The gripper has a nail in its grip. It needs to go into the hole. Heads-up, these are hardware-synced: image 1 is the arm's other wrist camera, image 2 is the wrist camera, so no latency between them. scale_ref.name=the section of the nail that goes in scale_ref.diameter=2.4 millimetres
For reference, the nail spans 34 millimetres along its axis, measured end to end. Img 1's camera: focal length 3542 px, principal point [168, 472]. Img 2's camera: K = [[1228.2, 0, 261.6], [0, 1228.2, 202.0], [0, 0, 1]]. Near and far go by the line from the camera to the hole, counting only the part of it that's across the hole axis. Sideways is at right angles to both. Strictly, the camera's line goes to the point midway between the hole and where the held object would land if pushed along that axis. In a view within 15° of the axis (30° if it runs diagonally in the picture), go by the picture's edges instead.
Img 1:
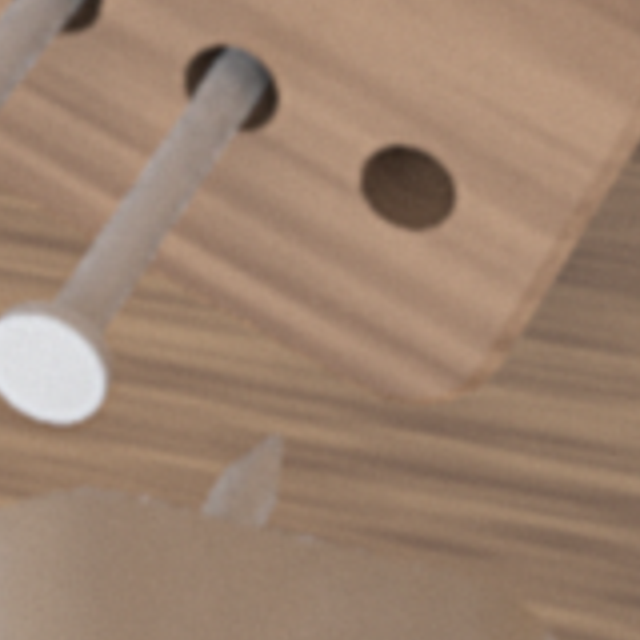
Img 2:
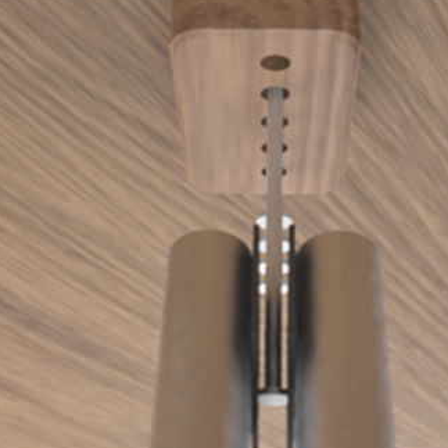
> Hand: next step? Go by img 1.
It's lined up and straight, so push it straight in.
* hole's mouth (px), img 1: [407, 188]
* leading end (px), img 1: [278, 435]
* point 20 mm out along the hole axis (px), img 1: [258, 446]
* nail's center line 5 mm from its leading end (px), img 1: [237, 507]
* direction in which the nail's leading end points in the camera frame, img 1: [0.36, -0.59, 0.72]
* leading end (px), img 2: [274, 173]
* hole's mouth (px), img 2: [275, 63]
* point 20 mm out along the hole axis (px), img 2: [274, 181]
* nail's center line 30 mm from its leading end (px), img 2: [273, 373]
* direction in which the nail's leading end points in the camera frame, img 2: [0.01, -0.91, 0.42]
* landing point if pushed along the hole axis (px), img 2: [275, 61]
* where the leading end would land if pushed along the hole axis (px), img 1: [417, 193]
